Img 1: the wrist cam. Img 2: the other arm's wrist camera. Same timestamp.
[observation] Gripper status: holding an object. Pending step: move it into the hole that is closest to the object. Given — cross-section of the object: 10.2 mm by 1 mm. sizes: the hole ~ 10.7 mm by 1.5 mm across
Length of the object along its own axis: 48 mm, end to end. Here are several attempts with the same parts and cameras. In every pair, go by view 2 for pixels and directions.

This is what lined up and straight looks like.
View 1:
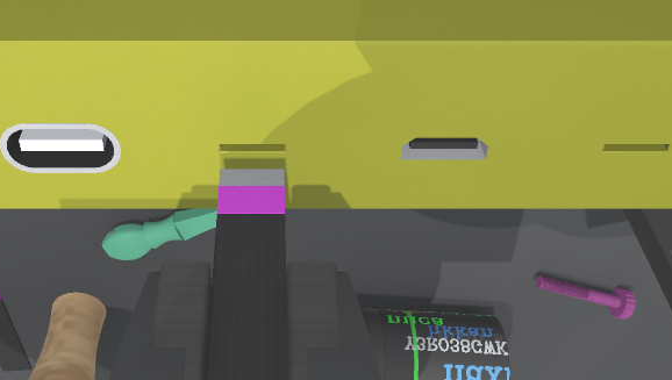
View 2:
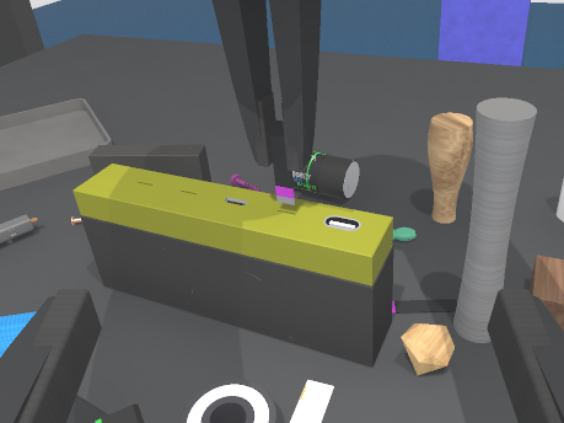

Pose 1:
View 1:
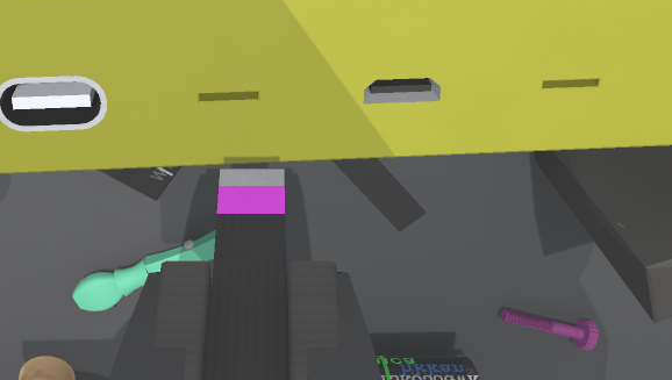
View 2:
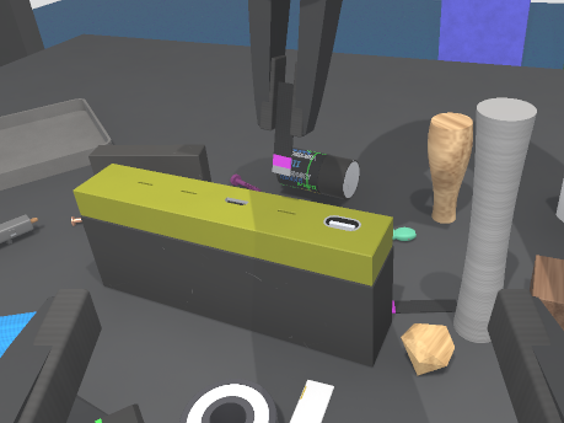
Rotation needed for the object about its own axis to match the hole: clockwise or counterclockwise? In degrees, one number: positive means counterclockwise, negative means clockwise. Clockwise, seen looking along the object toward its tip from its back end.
0
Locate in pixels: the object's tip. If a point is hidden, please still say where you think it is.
(281, 173)
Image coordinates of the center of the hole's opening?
(286, 211)
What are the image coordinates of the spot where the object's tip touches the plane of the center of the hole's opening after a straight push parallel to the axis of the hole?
(284, 207)

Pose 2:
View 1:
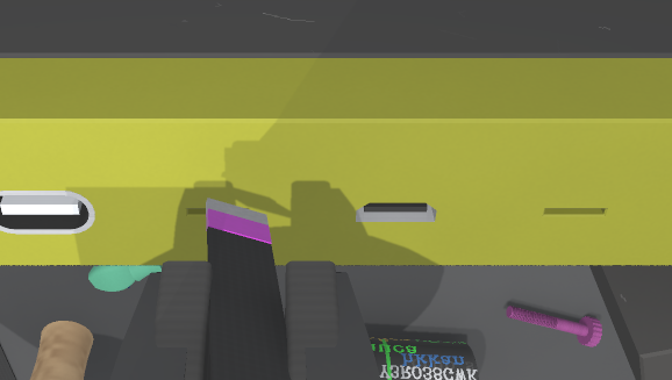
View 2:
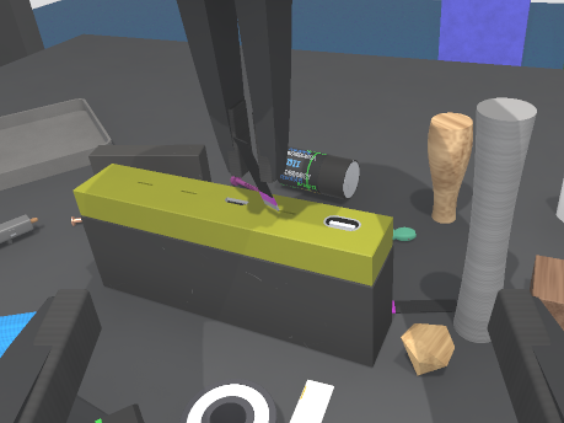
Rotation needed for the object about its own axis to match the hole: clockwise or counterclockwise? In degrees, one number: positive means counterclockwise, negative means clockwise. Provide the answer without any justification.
+20
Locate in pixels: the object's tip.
(272, 206)
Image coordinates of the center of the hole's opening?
(286, 211)
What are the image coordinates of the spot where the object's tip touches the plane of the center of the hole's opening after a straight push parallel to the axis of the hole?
(273, 219)

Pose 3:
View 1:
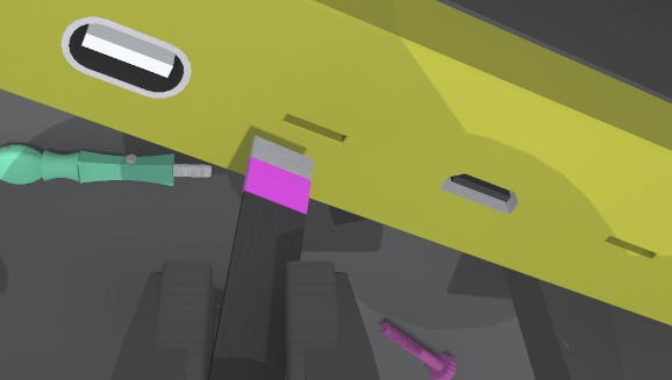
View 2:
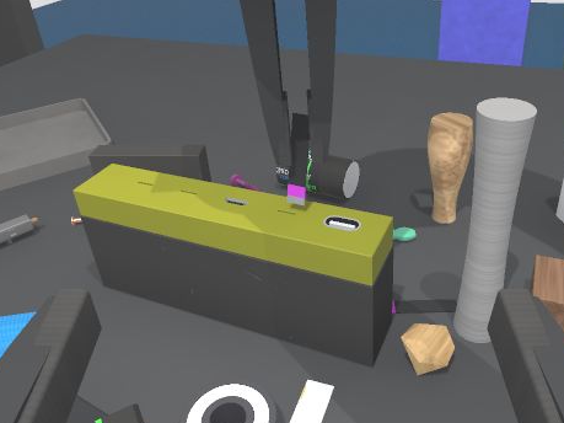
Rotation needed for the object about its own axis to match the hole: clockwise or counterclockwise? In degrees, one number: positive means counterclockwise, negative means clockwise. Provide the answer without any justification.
+2
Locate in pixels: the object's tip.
(295, 203)
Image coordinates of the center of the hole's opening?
(286, 211)
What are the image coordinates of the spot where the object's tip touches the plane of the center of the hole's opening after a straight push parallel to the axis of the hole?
(296, 211)
